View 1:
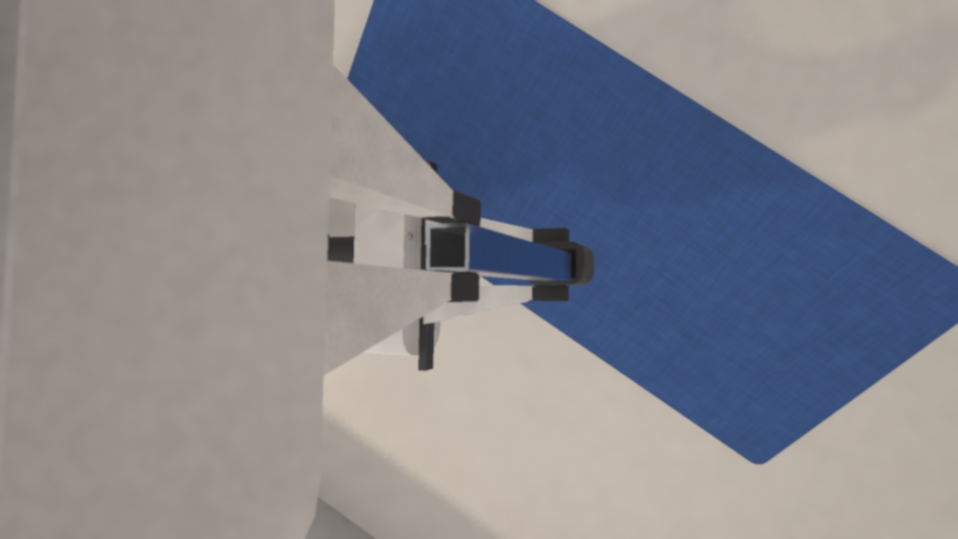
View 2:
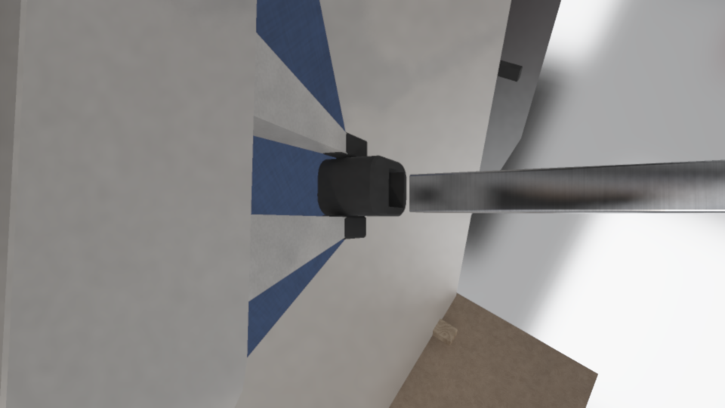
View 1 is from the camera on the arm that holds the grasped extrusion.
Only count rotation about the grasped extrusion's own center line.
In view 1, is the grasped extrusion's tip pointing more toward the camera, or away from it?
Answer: away
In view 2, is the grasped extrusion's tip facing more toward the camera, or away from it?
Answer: away
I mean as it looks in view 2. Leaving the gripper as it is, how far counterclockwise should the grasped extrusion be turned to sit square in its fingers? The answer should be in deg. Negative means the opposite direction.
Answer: 0
